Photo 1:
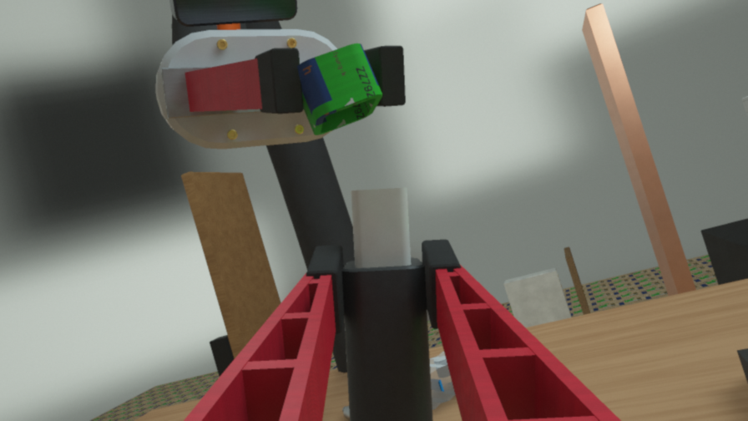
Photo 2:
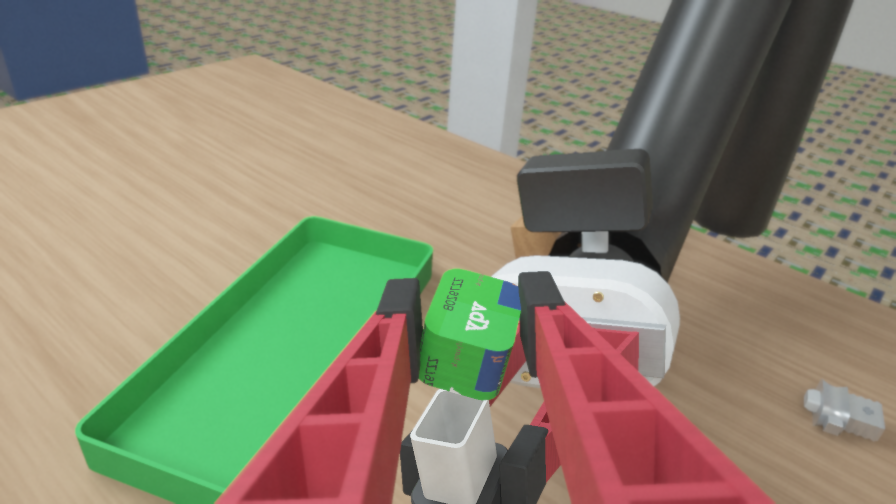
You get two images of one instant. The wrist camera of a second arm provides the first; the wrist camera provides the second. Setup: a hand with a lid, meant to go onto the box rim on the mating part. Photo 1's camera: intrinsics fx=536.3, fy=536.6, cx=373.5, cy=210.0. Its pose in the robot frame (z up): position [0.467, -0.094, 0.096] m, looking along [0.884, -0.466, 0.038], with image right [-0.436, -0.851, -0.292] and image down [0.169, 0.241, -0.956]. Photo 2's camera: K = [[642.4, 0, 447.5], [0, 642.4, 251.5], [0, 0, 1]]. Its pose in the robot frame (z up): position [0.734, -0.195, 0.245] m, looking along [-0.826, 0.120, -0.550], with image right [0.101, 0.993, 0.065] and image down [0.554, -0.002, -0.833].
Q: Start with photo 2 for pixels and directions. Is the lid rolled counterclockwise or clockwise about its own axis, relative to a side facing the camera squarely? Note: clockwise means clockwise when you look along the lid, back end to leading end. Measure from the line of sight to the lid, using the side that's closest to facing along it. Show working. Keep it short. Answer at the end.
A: Across its leading end, its midline runs from [424, 344] to [504, 367]
Square to the camera, that would run from [424, 345] to [504, 366]
So it's rolled about 2° clockwise
Final answer: Clockwise
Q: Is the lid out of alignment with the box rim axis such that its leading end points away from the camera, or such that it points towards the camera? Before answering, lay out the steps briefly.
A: Leading end at [464, 355]
10 mm back along its center line: [471, 326]
If it were straight, that would be at [459, 323]
The difference has a component of 3.6 px towards the camera
At about 2.2 px/mm, that's 3.6 / 2.2 = 1.6 mm
Its back end leans asin(1.6 / 10) = 9° that way, so its leading end points away from the camera
Final answer: Away
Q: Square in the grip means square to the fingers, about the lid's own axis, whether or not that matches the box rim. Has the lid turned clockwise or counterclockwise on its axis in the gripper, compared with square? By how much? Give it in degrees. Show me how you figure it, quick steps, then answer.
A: Across its leading end, its midline runs from [424, 344] to [504, 367]
Square in the fingers, that would run from [423, 351] to [504, 360]
So it's rolled about 13° clockwise
Final answer: 13° clockwise
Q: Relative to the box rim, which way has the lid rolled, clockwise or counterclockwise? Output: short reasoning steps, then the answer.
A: Across its leading end, its midline runs from [424, 344] to [504, 367]
Matched to the box rim, that would run from [427, 340] to [502, 371]
So it's rolled about 10° counterclockwise
Final answer: Counterclockwise
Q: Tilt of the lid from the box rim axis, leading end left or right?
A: Left
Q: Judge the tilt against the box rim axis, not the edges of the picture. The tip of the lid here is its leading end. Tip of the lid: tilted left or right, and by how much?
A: Left by 17°
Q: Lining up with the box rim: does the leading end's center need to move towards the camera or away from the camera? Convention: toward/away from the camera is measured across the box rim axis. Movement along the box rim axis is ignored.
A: Away
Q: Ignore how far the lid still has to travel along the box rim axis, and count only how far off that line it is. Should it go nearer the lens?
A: No
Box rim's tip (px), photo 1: [379, 190]
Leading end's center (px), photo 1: [347, 116]
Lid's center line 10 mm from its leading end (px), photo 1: [334, 86]
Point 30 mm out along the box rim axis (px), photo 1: [373, 92]
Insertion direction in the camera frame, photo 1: [0.05, 1.00, 0.00]
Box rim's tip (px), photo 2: [450, 415]
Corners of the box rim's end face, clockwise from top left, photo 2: [439, 386], [490, 394], [462, 449], [407, 438]
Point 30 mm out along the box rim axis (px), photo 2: [433, 326]
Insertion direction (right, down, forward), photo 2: [0.15, 0.89, 0.44]
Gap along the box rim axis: 23.5 mm
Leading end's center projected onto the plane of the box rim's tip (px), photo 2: [476, 426]
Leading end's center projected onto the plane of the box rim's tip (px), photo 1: [351, 192]
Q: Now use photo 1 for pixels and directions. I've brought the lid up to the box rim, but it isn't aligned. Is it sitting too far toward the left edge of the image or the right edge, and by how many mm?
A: The left edge, 8.6 mm
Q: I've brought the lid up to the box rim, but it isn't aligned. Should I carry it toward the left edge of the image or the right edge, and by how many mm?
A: The right edge, 8.6 mm
